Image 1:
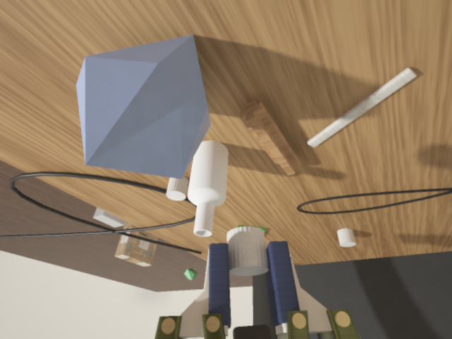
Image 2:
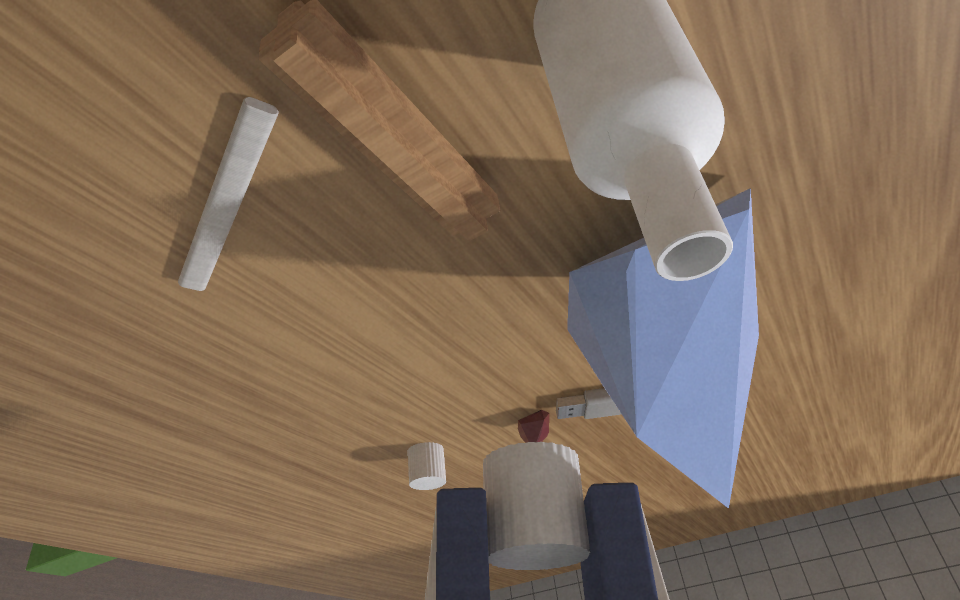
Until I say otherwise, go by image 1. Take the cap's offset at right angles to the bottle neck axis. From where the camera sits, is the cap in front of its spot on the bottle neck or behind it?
in front

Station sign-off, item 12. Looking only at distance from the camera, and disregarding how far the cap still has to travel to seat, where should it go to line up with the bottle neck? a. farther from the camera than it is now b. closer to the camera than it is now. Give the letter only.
a

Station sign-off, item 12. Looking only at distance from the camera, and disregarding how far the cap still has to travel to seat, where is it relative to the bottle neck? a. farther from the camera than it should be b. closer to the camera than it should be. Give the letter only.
b

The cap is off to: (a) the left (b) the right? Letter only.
b

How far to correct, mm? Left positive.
22.6 mm

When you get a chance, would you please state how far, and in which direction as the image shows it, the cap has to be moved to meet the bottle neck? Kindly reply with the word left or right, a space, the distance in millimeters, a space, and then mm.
left 22.6 mm

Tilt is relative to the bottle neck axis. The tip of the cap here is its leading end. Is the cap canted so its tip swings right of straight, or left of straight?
Left

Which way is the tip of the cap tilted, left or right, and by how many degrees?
Left, 5 degrees

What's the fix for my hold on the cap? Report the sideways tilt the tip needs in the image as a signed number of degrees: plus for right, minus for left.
5°
